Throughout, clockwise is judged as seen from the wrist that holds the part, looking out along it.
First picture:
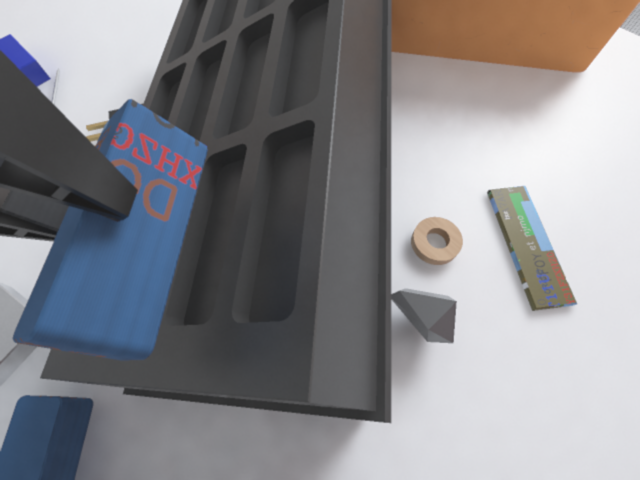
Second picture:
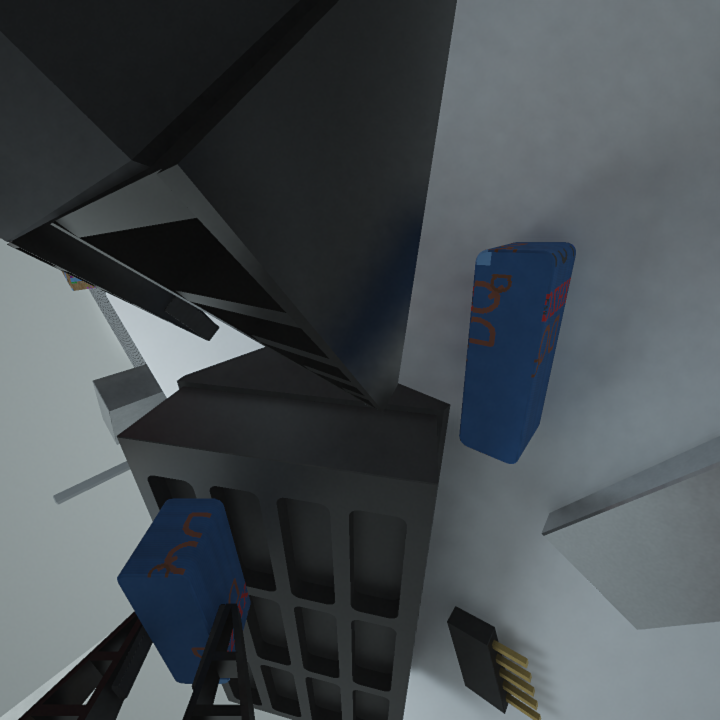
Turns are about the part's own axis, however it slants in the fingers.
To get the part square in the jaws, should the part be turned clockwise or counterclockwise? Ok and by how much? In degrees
0°
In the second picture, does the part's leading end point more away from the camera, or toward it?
Away
